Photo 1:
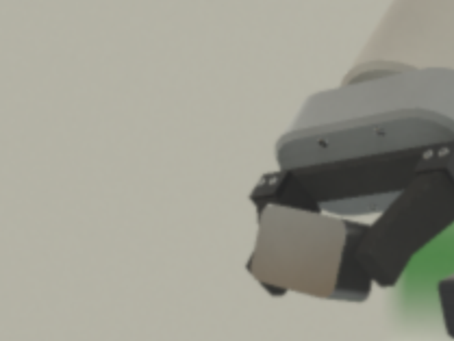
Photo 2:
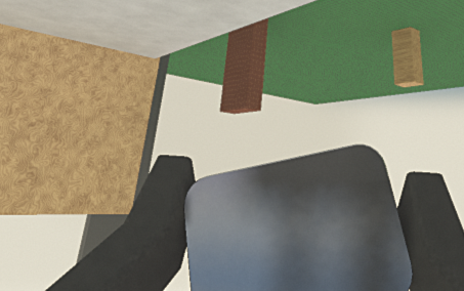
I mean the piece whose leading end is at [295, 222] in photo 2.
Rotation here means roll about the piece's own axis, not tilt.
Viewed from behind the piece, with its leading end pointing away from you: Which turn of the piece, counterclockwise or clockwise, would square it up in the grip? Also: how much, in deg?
Clockwise, 15°

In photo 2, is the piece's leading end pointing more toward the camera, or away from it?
Away

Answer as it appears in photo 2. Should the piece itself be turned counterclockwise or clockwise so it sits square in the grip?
Clockwise

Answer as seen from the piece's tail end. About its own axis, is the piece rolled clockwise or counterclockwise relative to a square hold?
Counterclockwise
